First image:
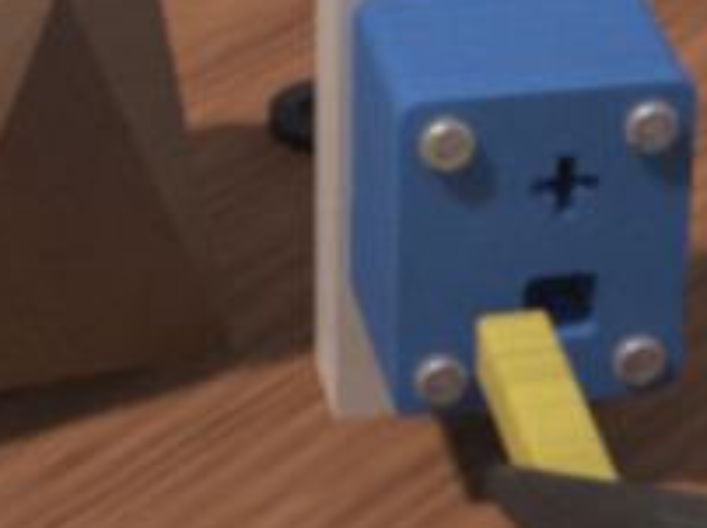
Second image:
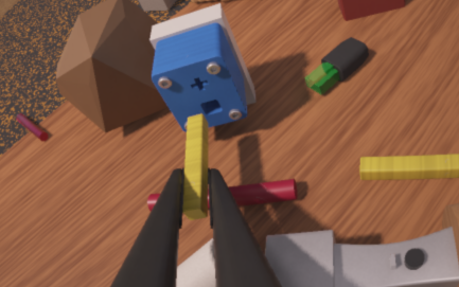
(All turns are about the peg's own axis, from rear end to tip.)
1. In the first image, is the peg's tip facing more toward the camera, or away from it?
away

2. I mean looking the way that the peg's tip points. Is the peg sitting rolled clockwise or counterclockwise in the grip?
counterclockwise

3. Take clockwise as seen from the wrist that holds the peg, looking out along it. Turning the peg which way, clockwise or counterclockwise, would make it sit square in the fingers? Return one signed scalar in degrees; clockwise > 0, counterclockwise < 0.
23

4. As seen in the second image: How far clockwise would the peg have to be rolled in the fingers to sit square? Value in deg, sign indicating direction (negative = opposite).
23

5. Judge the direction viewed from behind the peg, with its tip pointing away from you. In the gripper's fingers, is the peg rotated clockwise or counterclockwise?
counterclockwise
